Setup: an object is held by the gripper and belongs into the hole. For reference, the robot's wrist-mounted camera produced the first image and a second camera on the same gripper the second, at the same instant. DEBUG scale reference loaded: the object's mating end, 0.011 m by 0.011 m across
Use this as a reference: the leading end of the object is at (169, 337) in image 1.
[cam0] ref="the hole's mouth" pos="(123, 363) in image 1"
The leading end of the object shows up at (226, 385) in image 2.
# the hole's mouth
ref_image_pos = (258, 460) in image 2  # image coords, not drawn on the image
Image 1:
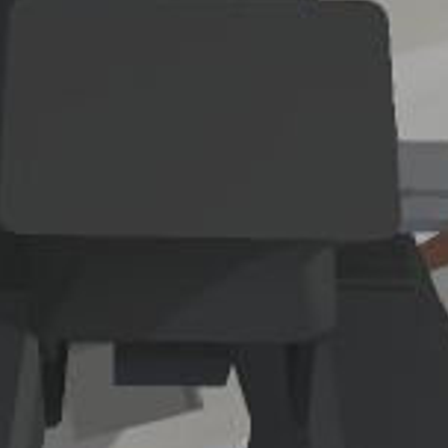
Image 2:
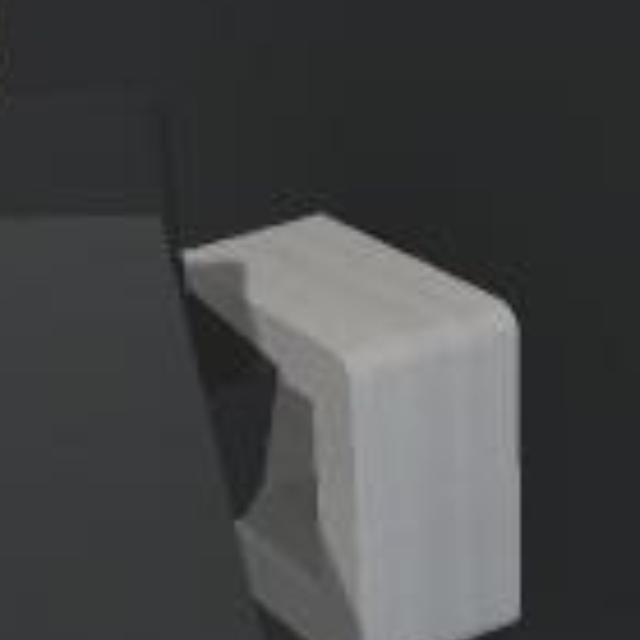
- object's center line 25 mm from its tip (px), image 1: (180, 258)
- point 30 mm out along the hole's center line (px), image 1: (114, 234)
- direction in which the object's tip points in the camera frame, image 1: [-0.03, 0.35, 0.93]
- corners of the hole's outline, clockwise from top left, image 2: (201, 337), (308, 405), (318, 590), (215, 508)
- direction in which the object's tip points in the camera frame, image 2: [0.86, -0.30, 0.41]
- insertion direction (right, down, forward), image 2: [0.91, -0.26, 0.32]
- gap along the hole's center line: 1 mm
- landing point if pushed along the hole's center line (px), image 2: (244, 380)
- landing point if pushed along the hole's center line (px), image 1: (169, 341)

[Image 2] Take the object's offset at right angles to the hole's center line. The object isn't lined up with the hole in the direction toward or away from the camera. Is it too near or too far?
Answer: Too near

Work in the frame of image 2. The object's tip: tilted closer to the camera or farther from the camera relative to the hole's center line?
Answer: farther

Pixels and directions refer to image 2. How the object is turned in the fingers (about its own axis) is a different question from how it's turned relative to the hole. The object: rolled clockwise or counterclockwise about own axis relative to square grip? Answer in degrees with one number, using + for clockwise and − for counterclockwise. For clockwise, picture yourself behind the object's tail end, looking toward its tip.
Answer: 0

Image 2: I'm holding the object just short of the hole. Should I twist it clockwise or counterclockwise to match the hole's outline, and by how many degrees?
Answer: Counterclockwise, 15 degrees.

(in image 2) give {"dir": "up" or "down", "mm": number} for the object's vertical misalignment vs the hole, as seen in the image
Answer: {"dir": "up", "mm": 5}
